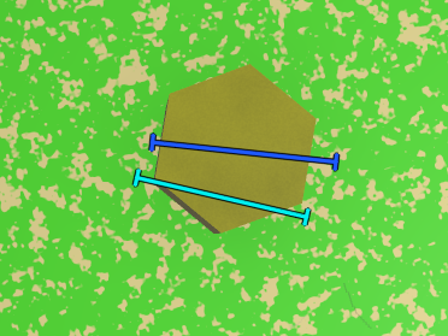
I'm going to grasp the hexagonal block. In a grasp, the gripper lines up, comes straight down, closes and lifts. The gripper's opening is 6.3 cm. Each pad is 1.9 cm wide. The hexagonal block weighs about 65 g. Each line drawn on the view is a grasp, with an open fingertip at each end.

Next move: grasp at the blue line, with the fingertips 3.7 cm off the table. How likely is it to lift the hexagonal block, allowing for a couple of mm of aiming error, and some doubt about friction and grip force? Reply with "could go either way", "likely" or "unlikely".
unlikely
